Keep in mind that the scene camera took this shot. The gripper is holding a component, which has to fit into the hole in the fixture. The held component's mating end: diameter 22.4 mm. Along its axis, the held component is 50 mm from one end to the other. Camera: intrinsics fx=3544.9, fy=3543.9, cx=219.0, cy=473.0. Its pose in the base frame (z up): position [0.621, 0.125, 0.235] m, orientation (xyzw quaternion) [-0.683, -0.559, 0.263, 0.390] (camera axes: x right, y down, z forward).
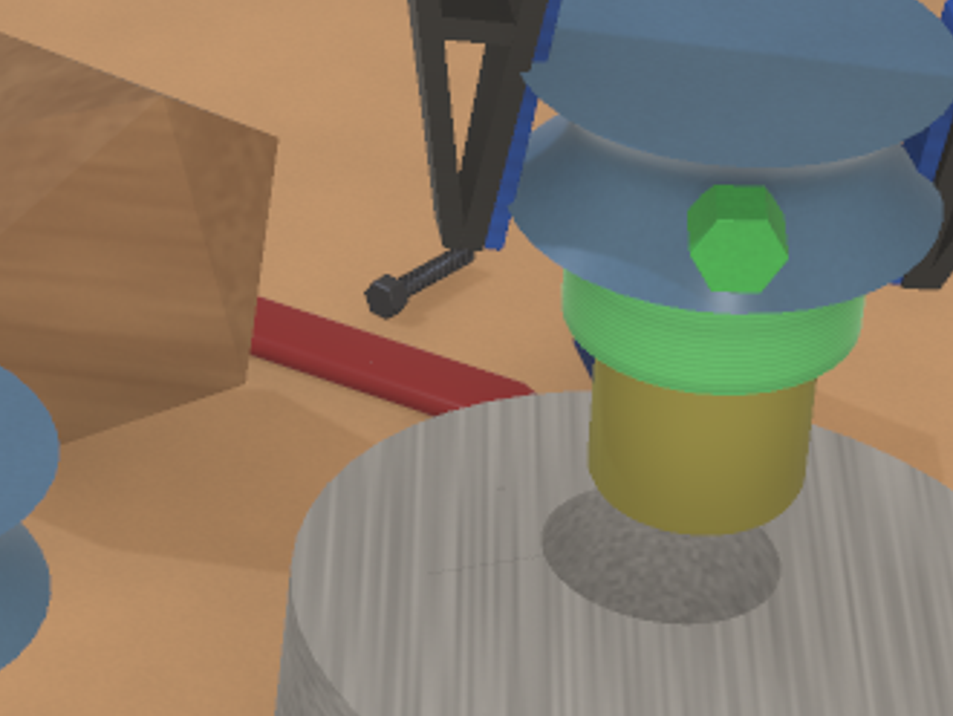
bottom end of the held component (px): (695, 473)
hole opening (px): (660, 552)
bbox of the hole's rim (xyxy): [542, 484, 780, 624]
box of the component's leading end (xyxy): [592, 414, 798, 535]
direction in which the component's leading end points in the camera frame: [0.00, 0.81, 0.59]
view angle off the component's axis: 54°
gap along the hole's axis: 12 mm
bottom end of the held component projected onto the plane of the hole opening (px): (677, 571)
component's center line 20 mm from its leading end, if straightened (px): (725, 308)
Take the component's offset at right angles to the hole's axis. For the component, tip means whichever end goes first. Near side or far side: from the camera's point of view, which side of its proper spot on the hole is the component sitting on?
Near side
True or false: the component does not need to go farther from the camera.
False
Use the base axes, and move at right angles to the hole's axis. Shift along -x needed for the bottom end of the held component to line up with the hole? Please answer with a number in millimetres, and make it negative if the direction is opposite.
3
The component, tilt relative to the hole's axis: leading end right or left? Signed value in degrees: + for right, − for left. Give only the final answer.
4
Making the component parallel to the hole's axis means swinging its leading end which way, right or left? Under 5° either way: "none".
none
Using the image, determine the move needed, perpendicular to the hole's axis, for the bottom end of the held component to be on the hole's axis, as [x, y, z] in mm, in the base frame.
[-3.5, -0.6, 0.0]
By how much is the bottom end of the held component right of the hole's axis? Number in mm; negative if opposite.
2
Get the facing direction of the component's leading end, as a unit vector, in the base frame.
[-0.02, 0.08, -1.00]
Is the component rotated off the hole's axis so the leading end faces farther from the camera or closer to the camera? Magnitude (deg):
3° farther
